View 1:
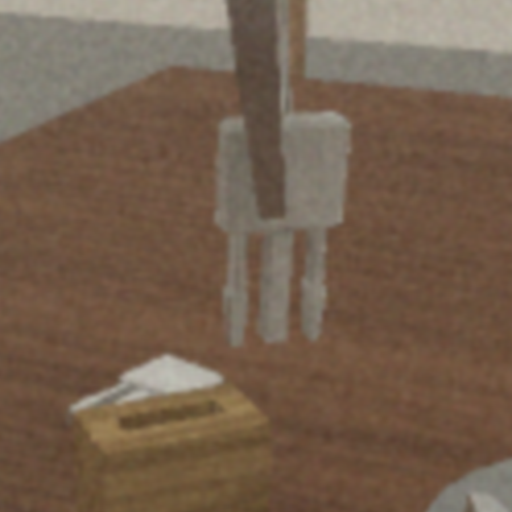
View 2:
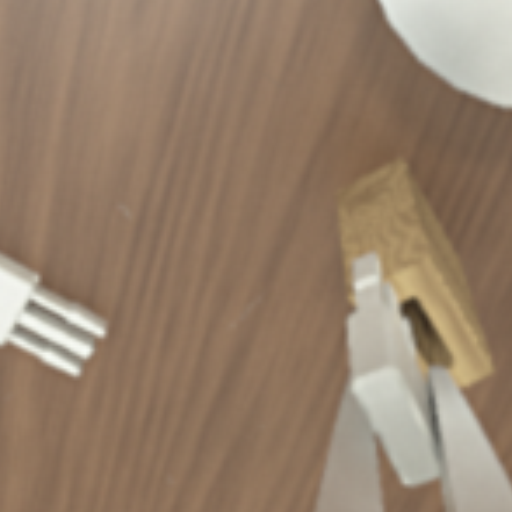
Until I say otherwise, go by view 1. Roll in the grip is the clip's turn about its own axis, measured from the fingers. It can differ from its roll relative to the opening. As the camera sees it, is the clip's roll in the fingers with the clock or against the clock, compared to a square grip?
against the clock

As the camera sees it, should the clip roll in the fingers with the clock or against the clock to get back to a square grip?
with the clock

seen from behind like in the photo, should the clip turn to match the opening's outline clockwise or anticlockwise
anticlockwise

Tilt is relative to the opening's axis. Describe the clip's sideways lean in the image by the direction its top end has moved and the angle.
Right, 2°

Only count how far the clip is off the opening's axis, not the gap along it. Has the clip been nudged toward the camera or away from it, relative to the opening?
Away from it

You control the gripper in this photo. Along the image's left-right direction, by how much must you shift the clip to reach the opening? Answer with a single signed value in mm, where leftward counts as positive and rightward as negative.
+20.7 mm
